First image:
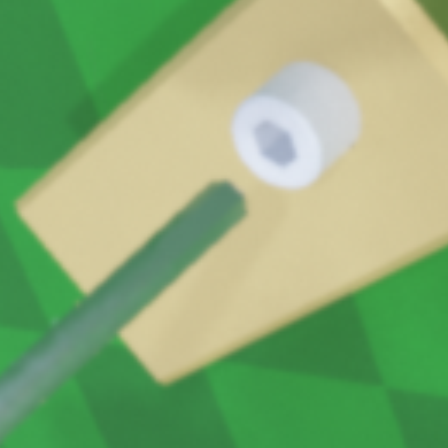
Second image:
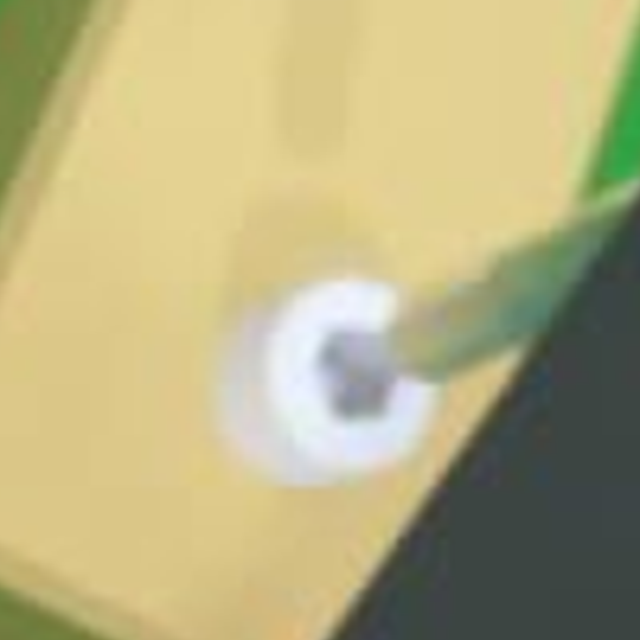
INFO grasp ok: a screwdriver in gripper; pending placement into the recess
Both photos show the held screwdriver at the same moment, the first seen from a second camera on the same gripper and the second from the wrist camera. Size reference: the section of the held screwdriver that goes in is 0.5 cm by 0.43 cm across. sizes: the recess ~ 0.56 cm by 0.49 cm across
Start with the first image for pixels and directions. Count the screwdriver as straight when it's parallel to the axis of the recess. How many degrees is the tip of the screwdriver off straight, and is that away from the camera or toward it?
6°, toward the camera

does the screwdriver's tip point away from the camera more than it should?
no

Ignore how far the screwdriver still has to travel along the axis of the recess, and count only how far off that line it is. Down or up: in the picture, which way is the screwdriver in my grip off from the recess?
down

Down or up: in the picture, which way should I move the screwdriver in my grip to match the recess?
up

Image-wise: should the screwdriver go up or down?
Up

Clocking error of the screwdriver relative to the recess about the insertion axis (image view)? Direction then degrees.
CW 17 deg

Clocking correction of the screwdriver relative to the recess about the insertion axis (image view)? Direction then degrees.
CCW 17 deg
